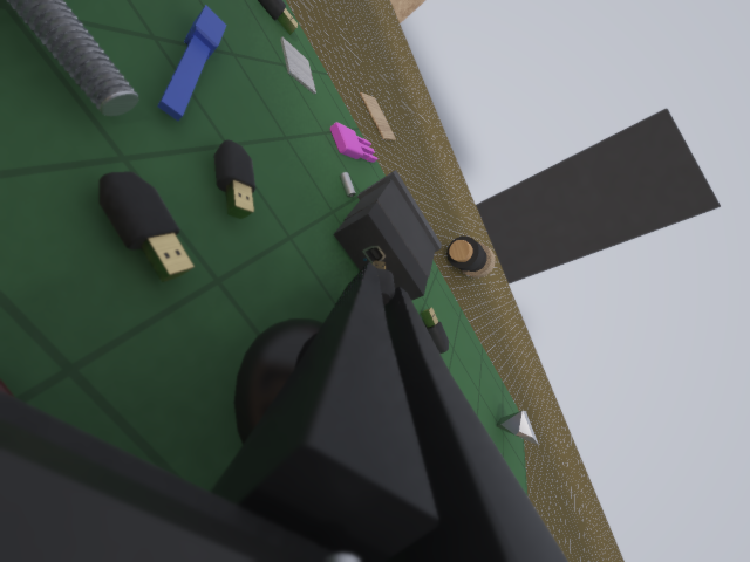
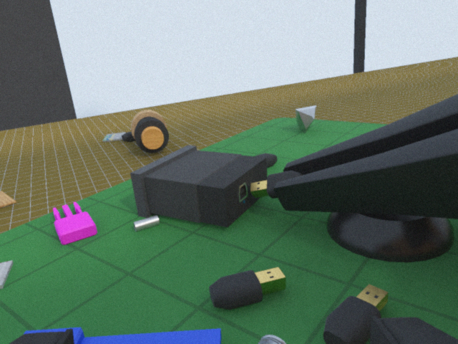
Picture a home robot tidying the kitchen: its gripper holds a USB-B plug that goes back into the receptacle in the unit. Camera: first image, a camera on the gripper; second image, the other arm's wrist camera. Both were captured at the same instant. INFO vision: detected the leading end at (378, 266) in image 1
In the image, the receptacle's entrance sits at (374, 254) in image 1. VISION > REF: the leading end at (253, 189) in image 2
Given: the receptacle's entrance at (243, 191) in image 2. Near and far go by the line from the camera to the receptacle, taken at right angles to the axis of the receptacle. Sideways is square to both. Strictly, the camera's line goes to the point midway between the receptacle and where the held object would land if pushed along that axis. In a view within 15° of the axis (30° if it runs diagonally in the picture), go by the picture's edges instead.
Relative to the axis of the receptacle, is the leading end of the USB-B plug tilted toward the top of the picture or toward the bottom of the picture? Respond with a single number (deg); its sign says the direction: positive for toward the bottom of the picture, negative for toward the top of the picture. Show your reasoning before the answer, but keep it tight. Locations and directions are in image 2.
Leading end at (253, 189)
10 mm back along its center line: (267, 187)
If it were straight, that would be at (267, 191)
The difference has a component of 4.5 px toward the top of the picture
At about 1.63 px/mm, that's 4.5 / 1.63 = 2.8 mm
Its tail end leans asin(2.8 / 10) = 16° that way, so its leading end points toward the bottom of the picture
Answer: +16

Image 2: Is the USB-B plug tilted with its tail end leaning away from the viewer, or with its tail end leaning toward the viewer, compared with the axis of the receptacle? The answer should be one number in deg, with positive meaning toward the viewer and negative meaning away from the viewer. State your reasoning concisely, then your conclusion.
Leading end at (253, 189)
10 mm back along its center line: (267, 187)
If it were straight, that would be at (267, 191)
The difference has a component of 0.2 px toward the viewer
At about 0.66 px/mm, that's 0.2 / 0.66 = 0.3 mm
Its tail end leans asin(0.3 / 10) = 2° that way, so its leading end points away from the viewer
Answer: +2

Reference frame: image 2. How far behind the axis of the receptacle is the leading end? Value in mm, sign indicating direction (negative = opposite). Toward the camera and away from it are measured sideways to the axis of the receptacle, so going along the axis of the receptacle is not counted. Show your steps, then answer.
Image 2: leading end at (253, 189), receptacle at (243, 191)
Image 1: leading end at (378, 266), receptacle at (374, 254)
Let g be the gap along the axis, d the offset away from image 2's camera, and s the offset downward in image 2
s ≈ -2.1 mm
In image 2 it looks 6.0 mm out along the axis: 0.89 g + 0.46 d = 6.0
In image 1 it looks 4.8 mm across the axis (right is positive): 0.54 d - 0.84 s = 4.8
Solving: g = 3.8 mm, d = 5.6 mm
Answer: +5.6

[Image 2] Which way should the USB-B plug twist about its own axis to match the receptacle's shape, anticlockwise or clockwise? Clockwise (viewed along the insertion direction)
clockwise
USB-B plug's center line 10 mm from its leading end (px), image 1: (378, 275)
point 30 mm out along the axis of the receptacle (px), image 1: (359, 284)
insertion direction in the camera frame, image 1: [0.24, -0.55, 0.80]
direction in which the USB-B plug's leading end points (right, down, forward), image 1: [-0.03, -0.50, 0.86]
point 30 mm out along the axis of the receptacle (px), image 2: (288, 198)
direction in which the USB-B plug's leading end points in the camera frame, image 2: [-0.85, 0.18, 0.49]
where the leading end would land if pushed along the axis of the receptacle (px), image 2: (247, 189)
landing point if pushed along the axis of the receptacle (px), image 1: (379, 263)
